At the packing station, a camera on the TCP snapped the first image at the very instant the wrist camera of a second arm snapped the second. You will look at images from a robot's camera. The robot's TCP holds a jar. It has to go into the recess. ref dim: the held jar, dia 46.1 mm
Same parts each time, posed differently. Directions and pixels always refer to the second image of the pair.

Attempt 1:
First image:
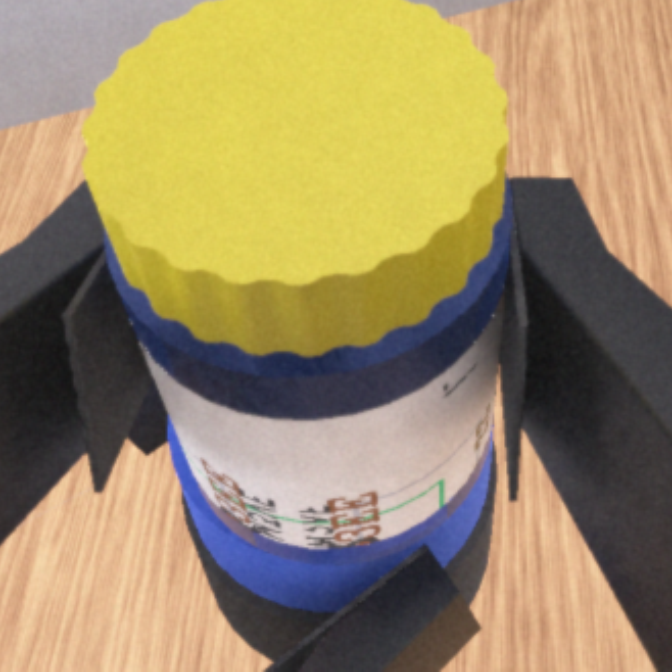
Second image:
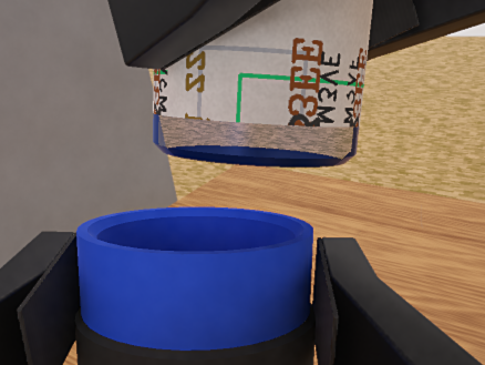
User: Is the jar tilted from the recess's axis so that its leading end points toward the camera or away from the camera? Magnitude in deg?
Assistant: Away, 2 deg
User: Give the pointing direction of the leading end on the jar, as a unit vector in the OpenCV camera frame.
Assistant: [-0.06, 0.97, 0.25]

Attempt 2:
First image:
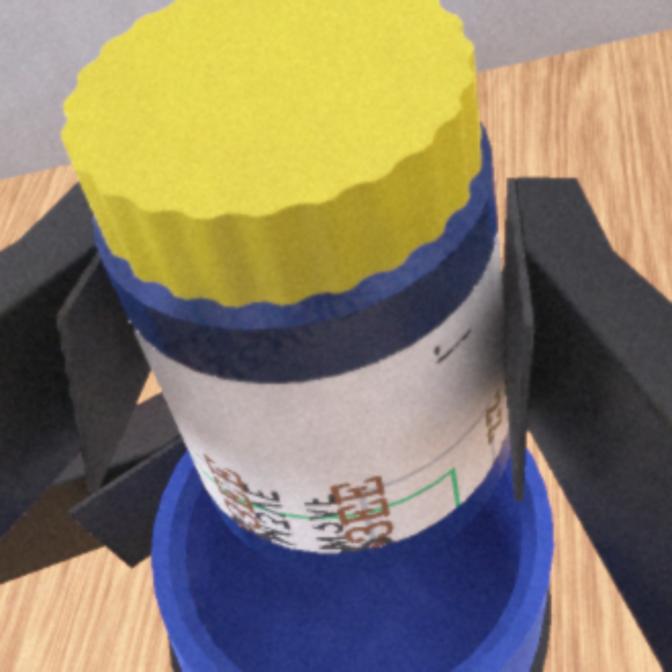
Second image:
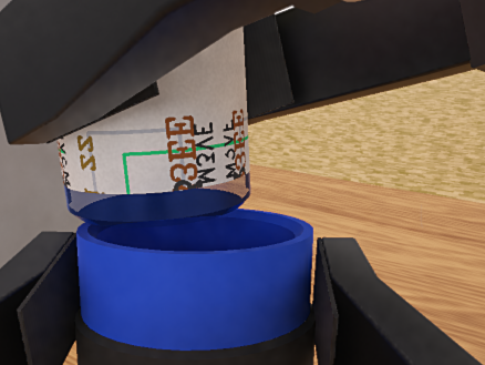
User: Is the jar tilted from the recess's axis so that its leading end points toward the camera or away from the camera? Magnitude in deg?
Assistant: Away, 4 deg
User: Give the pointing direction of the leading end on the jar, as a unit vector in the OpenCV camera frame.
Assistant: [0.05, 0.95, 0.30]

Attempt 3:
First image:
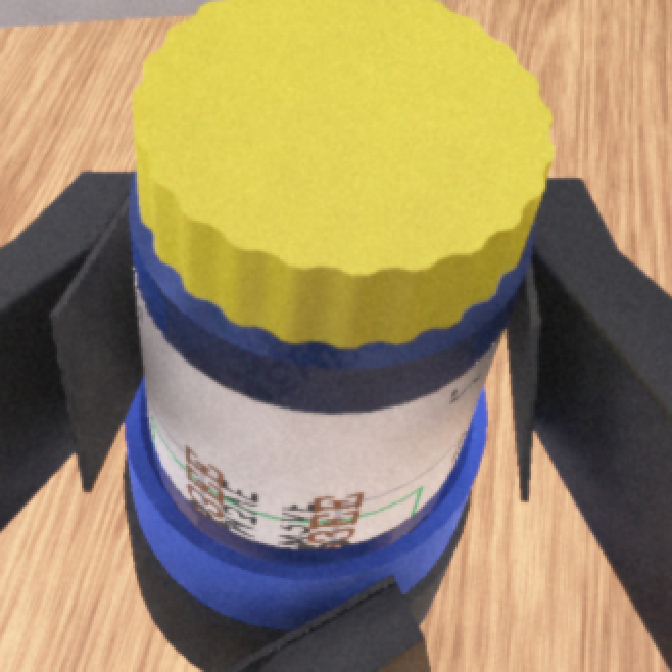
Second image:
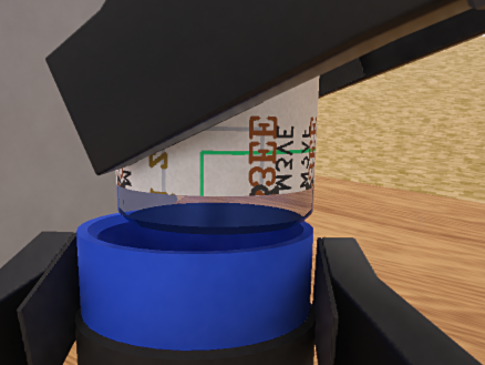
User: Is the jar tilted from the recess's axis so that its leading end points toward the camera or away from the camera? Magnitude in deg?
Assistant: 0 deg
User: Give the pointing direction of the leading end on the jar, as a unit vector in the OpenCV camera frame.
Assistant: [-0.02, 0.97, 0.22]
